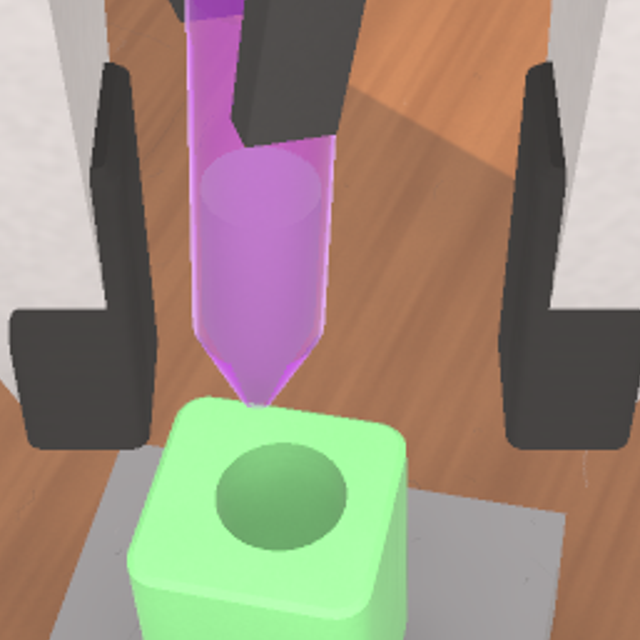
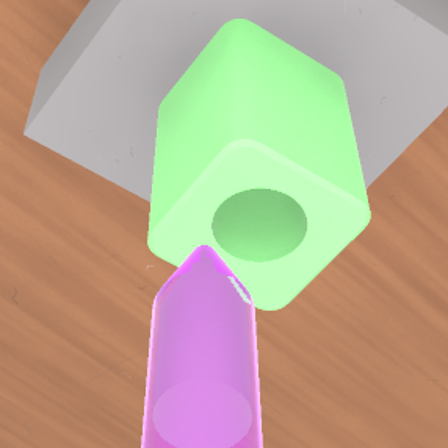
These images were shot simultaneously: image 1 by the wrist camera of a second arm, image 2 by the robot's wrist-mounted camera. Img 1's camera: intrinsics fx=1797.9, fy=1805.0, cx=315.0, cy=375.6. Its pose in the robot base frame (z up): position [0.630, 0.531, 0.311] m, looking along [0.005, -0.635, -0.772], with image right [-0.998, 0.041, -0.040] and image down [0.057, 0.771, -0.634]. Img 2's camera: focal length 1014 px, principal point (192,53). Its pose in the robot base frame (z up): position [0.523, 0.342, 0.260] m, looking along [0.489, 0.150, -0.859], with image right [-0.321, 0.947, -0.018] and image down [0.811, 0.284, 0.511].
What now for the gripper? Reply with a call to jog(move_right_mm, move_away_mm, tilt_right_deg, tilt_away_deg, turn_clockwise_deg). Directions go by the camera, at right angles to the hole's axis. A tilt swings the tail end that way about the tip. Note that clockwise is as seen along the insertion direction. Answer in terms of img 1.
jog(1.9, -10.0, -5, -1, 0)
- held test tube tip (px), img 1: (257,397)
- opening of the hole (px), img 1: (281,495)
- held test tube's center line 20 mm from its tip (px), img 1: (259,292)
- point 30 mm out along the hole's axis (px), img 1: (267,349)
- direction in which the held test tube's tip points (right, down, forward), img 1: [-0.04, 0.66, 0.75]
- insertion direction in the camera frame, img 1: [0.04, 0.63, 0.77]
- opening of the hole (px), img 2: (259,226)
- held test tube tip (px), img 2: (204,254)
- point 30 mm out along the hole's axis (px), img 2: (266,349)
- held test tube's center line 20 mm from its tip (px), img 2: (203,332)
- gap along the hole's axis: 8.9 mm
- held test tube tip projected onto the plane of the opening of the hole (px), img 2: (204,221)
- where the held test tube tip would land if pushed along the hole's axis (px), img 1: (261,437)
